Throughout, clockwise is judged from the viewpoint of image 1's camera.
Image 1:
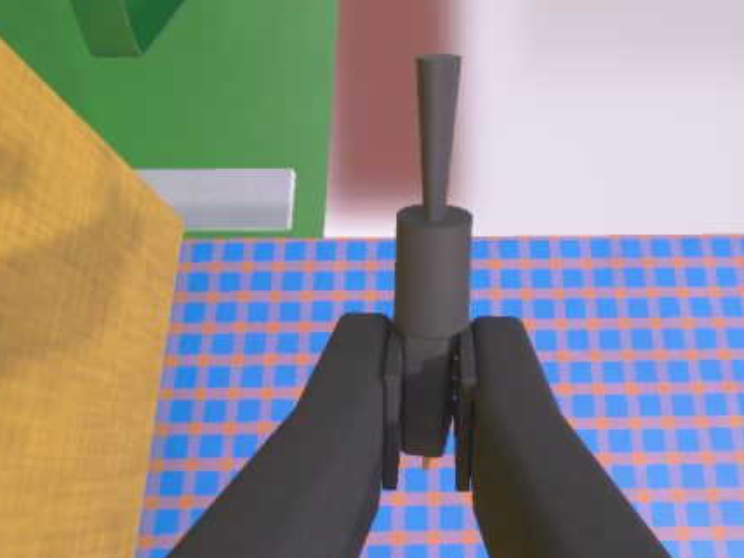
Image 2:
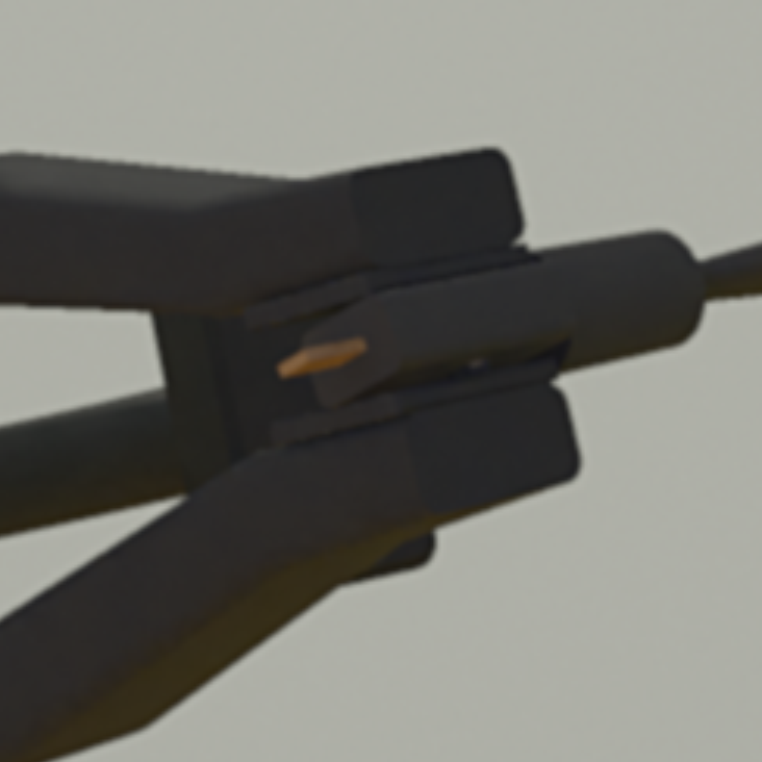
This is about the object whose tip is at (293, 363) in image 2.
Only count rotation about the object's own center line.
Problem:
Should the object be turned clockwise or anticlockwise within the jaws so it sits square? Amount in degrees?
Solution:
Anticlockwise, 9°
